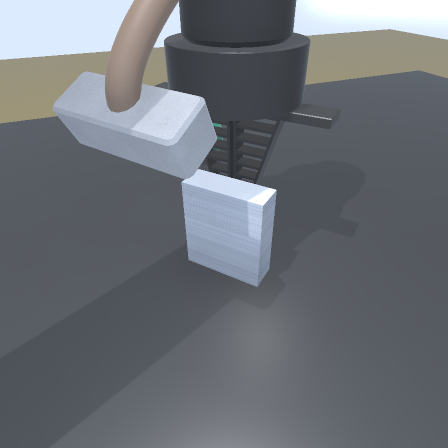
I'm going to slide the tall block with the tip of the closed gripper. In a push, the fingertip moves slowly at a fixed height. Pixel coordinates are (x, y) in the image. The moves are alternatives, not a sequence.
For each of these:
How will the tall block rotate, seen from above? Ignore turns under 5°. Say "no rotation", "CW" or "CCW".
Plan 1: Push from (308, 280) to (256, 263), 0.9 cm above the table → no rotation
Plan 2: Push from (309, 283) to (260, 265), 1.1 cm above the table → no rotation
